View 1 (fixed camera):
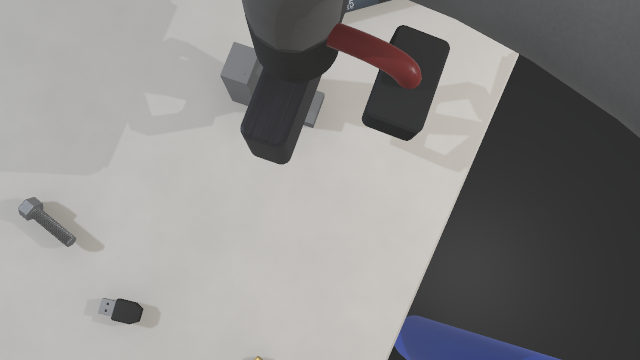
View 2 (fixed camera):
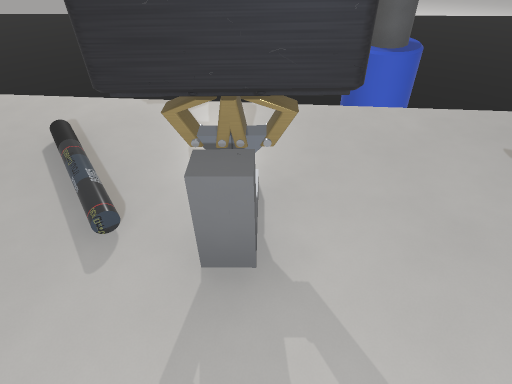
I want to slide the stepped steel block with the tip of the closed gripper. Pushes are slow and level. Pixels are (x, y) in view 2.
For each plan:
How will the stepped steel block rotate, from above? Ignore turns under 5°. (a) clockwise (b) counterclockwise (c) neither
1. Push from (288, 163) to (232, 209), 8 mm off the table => b
